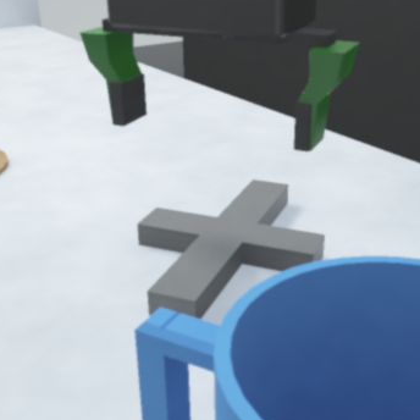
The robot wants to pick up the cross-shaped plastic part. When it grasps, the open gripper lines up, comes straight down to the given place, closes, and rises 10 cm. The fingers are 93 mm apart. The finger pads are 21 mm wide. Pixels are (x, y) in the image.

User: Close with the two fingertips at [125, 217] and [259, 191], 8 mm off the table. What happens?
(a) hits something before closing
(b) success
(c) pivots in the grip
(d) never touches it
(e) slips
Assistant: a
